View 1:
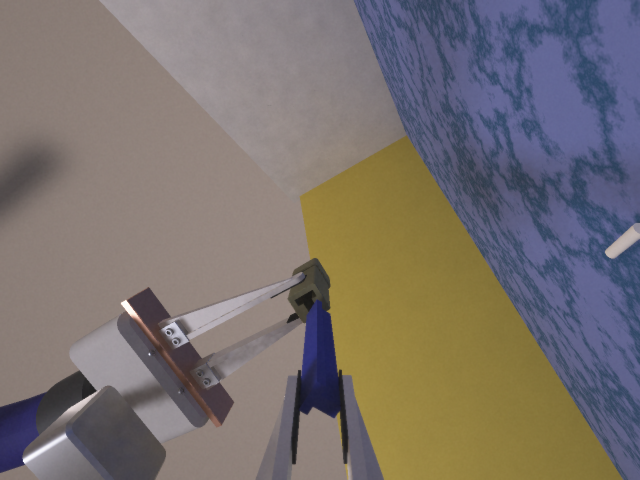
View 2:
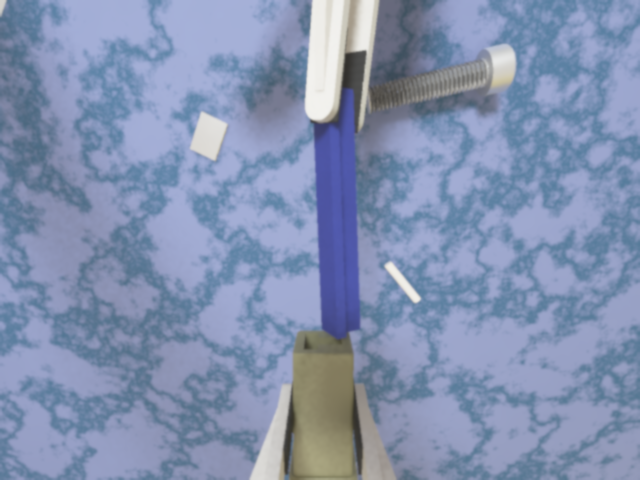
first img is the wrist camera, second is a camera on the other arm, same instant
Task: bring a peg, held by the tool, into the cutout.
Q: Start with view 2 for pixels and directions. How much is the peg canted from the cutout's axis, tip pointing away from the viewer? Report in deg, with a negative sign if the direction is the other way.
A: -2
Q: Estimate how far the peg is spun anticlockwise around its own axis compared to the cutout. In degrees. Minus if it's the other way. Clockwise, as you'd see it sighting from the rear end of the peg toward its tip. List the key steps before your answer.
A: Across its tip, its midline runs from (329, 333) to (357, 327)
Matched to the cutout, that would run from (327, 331) to (359, 330)
So it's rolled about 27° anticlockwise
Final answer: 27
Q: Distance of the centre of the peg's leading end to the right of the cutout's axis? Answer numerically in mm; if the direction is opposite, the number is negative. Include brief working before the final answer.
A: Tip at (343, 330), cutout at (323, 341)
Gap along the axis ≈ 2.3 mm
Pushed straight in, it lands at (343, 337)
Its miss has a component of 20.2 px to the right
Scale that way ≈ 2.96 px/mm
Offset = 20.2 / 2.96 = 6.8 mm
Final answer: 6.8
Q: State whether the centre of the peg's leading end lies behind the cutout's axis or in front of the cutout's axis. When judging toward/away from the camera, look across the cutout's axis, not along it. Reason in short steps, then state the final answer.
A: View 2: tip at (343, 330), cutout at (323, 341)
View 1: tip at (320, 312), cutout at (309, 303)
Let g be the gap along the axis, d the offset away from view 2's camera, and s the offset to the right in view 2
s ≈ 6.8 mm
In view 2 it looks 3.4 mm out along the axis: 0.92 g + 0.4 d - 0.01 s = 3.4
In view 1 it looks 6.8 mm across the axis (right is positive): 0.83 d + 0.56 s = 6.8
Solving: g = 2.2 mm, d = 3.6 mm
Final answer: behind
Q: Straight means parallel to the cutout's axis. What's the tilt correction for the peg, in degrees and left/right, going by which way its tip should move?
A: 2° left
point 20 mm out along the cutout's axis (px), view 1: (307, 318)
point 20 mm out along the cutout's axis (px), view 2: (323, 281)
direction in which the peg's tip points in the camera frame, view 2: [0.04, 1.00, 0.06]
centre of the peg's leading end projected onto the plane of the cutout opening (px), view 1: (320, 310)
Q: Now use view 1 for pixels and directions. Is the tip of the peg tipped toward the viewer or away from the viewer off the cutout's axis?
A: away
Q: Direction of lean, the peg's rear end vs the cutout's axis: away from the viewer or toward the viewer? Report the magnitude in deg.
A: 3° toward
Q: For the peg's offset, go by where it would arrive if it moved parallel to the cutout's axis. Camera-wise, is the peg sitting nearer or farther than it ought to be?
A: farther
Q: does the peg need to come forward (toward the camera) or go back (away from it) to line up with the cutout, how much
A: forward, 4.0 mm
